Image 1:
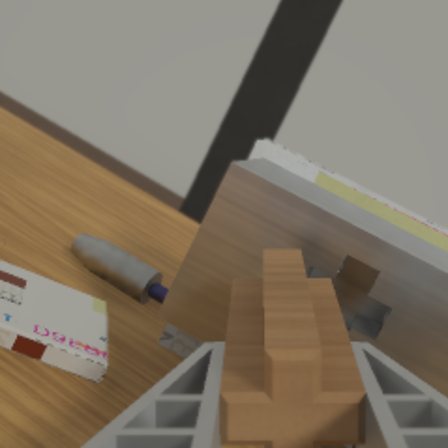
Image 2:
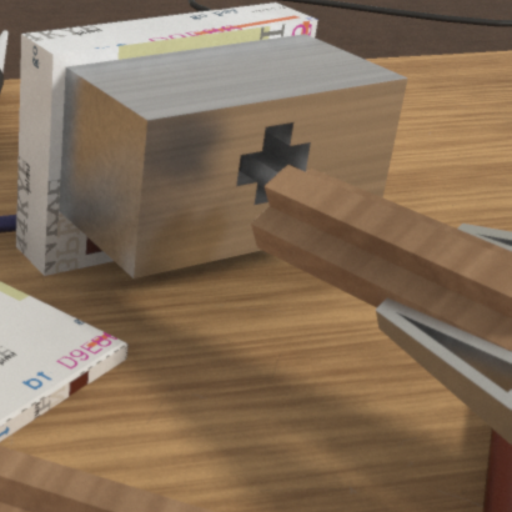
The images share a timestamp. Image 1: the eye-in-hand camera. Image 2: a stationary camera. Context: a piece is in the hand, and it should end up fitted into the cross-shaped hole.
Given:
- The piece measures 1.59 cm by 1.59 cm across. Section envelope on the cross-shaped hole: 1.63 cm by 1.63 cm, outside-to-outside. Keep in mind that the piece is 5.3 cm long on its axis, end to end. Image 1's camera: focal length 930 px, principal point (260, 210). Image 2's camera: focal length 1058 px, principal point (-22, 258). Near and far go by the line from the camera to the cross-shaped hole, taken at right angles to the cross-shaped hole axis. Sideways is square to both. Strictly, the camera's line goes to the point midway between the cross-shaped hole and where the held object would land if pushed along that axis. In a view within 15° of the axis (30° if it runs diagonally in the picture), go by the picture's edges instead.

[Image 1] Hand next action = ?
Tilt the piece's rear end 11° left and 5° up in the image, pivoting on its tip. Turn it 26° clockwise, as seen from its rear end. Shift the piece 8.7 mm right and 3.6 mm down in the image. Then guide it straight in.
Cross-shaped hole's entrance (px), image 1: (342, 302)
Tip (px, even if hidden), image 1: (281, 295)
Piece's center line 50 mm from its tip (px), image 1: (291, 410)
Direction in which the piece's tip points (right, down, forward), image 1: [0.00, -0.17, 0.99]
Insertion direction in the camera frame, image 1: [0.19, -0.08, 0.98]
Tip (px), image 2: (280, 205)
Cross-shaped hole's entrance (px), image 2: (273, 164)
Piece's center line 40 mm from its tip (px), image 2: (486, 300)
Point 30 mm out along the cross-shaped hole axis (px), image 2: (383, 230)
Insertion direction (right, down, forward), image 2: [-0.39, -0.45, 0.80]
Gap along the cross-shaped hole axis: 14.5 mm
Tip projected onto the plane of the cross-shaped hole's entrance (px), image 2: (232, 174)
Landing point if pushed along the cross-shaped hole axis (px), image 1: (294, 281)
